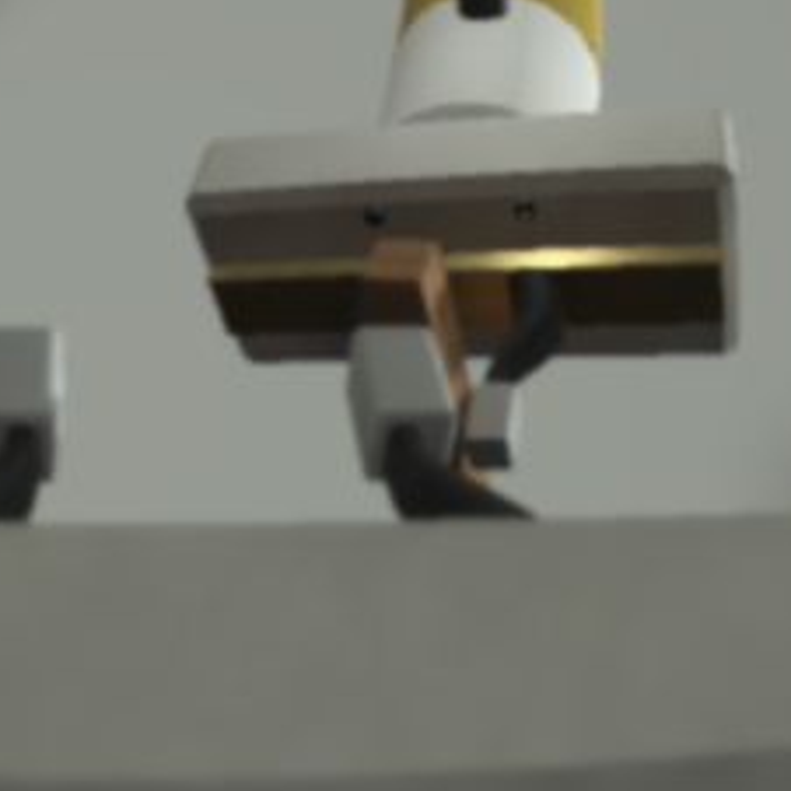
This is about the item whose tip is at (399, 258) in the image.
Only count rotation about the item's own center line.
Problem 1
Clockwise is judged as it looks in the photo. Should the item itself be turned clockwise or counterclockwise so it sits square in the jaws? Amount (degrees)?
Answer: Counterclockwise, 8°
